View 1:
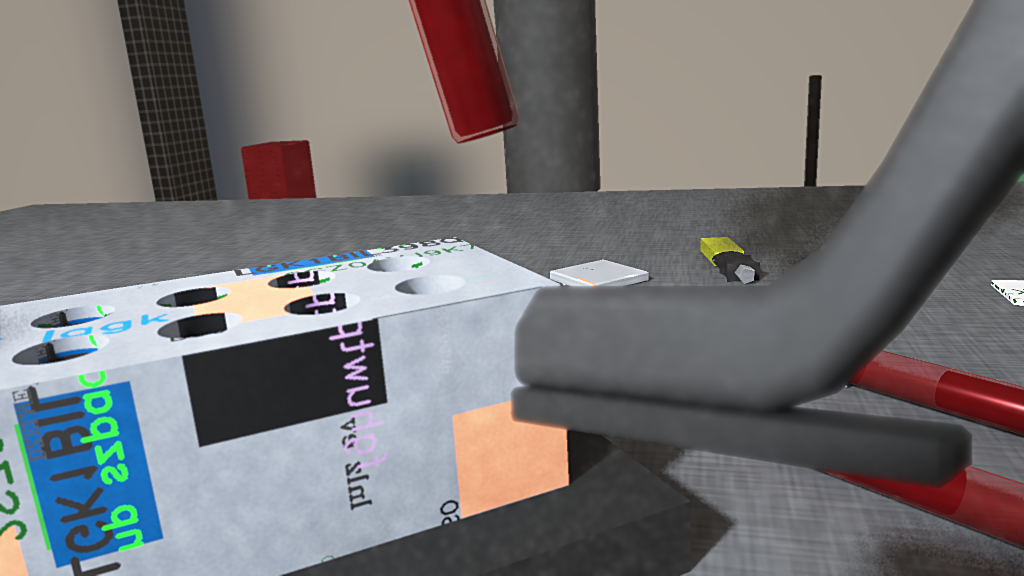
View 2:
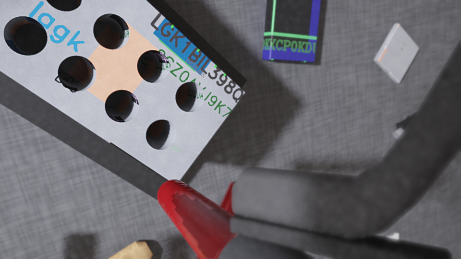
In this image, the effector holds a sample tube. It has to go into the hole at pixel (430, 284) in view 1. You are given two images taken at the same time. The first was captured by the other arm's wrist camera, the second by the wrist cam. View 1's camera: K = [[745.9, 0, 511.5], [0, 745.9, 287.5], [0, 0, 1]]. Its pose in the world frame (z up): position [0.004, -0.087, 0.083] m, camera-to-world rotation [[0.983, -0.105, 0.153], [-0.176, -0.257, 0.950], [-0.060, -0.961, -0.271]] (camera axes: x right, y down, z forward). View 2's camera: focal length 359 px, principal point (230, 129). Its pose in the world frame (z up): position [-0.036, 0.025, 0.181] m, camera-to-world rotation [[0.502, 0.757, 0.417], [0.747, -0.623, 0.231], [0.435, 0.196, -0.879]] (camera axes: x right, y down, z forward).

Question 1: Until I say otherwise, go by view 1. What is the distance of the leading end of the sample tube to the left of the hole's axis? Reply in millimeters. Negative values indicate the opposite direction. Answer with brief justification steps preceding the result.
Tip at (487, 133), hole at (430, 284)
Gap along the axis ≈ 24.9 mm
Pushed straight in, it lands at (498, 295)
Its miss has a component of 67.2 px right
Scale that way ≈ 6.15 px/mm
Offset = 67.2 / 6.15 = 10.9 mm
=> -10.9
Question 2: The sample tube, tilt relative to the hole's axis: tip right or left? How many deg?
right, 13°
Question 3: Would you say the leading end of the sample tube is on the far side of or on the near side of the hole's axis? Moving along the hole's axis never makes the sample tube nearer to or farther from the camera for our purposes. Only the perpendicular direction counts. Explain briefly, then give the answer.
View 1: tip at (487, 133), hole at (430, 284)
View 2: tip at (173, 194), hole at (161, 134)
Let g be the gap along the axis, d the offset away from view 1's camera, and s the offset to the right in view 1
s ≈ 10.9 mm
In view 1 it looks 21.4 mm out along the axis: 0.97 g + 0.26 d - 0.01 s = 21.4
In view 2 it looks 12.8 mm across the axis (down is positive): -0.95 d + 0.32 s = 12.8
Solving: g = 24.8 mm, d = -9.8 mm
=> near side
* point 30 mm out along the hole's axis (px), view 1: (413, 101)
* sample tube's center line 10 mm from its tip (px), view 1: (467, 66)
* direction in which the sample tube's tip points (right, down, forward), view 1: [0.29, 0.92, 0.27]
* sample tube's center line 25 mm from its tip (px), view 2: (190, 211)
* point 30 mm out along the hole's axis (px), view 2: (187, 155)
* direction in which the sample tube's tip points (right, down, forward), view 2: [-0.33, 0.00, 0.94]
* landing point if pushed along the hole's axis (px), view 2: (154, 171)
